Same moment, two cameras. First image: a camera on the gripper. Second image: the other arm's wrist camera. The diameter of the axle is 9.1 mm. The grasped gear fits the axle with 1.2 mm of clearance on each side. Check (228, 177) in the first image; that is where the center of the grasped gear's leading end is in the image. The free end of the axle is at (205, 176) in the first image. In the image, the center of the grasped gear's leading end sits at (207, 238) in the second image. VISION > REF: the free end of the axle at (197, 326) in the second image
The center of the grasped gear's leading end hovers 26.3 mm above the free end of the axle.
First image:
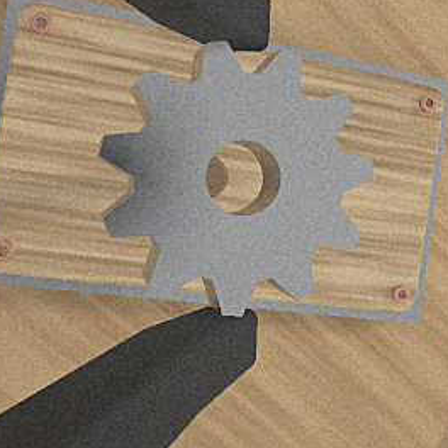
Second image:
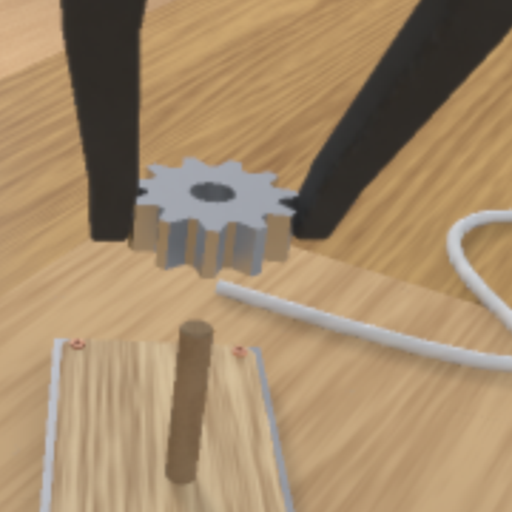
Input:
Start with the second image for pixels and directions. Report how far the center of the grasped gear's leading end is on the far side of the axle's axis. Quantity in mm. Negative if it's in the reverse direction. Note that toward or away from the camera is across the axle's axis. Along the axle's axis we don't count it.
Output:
-0.4

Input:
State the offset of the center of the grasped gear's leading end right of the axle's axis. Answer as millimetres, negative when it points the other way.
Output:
0.1

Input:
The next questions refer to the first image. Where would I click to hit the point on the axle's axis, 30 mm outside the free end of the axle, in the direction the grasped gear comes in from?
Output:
(235, 177)

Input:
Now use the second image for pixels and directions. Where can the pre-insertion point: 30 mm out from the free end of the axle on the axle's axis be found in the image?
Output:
(208, 224)

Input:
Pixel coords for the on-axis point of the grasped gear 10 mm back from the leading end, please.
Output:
(211, 201)

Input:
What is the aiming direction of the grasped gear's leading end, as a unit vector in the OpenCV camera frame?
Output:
[-0.03, 0.84, 0.54]

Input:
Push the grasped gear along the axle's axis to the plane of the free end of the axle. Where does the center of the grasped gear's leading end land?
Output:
(197, 327)

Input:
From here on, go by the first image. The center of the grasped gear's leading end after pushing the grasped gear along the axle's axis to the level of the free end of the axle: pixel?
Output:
(203, 176)

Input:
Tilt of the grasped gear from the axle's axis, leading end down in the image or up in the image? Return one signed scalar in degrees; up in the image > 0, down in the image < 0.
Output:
0
